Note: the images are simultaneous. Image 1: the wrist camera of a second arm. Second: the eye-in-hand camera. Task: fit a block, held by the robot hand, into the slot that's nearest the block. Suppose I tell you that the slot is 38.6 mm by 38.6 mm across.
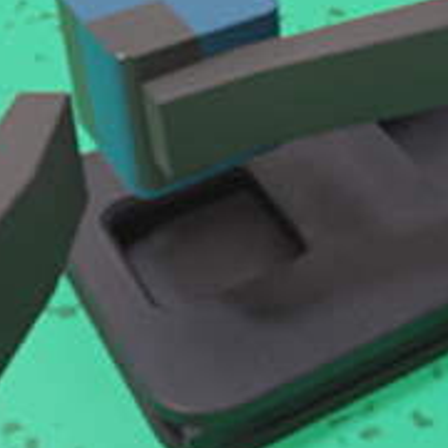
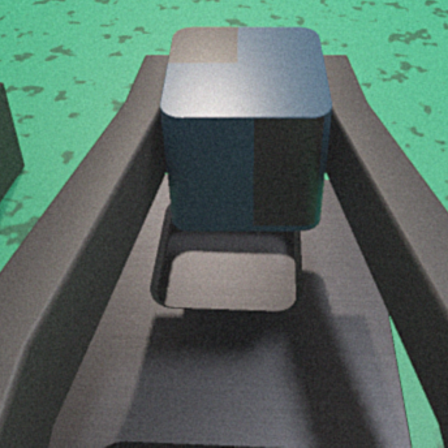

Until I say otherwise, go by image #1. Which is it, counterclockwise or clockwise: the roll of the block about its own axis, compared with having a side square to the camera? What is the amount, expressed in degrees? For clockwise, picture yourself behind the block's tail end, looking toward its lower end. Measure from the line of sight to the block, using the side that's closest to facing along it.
counterclockwise, 22°
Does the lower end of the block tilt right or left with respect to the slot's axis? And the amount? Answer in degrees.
left, 2°
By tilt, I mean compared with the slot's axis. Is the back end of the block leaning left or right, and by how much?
Right, 2°
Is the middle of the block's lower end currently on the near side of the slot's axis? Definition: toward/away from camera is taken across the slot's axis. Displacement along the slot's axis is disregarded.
no
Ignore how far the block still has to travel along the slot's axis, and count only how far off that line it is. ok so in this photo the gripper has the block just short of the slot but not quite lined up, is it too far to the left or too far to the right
too far to the left
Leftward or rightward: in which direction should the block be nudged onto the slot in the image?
Rightward
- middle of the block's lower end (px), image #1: [181, 128]
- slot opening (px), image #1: [206, 227]
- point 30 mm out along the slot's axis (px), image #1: [191, 130]
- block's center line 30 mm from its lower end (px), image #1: [167, 15]
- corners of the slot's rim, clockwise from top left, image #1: [100, 211], [242, 155], [315, 244], [164, 311]
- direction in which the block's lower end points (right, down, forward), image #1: [-0.01, 0.79, 0.61]
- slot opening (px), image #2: [229, 248]
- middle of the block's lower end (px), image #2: [246, 177]
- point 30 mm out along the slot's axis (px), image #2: [227, 171]
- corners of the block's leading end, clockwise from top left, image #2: [182, 131], [309, 131], [322, 231], [169, 231]
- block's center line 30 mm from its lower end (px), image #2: [246, 87]
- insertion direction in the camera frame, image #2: [0.00, 0.84, 0.55]
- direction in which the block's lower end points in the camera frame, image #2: [0.00, 0.82, 0.57]
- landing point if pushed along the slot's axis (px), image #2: [246, 247]
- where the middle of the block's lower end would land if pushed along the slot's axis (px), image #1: [195, 216]
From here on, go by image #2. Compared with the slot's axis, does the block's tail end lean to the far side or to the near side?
near side
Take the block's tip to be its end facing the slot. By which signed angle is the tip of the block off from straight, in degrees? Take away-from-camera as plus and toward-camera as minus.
+2°
